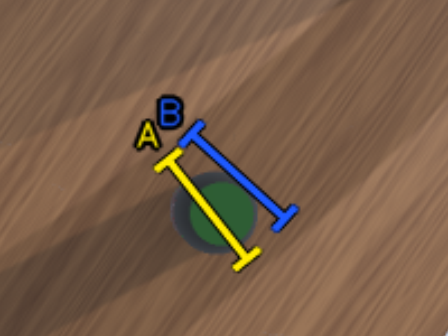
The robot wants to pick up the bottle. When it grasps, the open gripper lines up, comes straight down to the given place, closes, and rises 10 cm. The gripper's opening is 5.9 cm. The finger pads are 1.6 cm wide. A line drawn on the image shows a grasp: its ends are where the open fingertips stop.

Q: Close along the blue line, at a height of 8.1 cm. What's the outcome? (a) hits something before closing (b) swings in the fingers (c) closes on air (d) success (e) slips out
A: e
